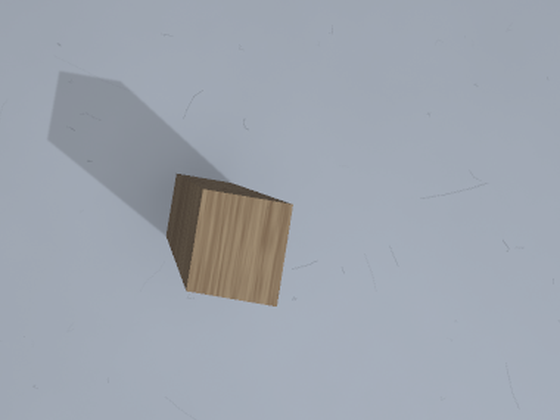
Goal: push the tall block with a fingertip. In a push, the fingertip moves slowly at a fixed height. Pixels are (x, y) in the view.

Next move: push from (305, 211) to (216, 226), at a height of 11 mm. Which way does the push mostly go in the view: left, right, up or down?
left

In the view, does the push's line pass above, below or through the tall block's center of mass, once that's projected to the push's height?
Below it

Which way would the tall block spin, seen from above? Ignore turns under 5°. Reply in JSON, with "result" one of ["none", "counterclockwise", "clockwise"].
{"result": "clockwise"}
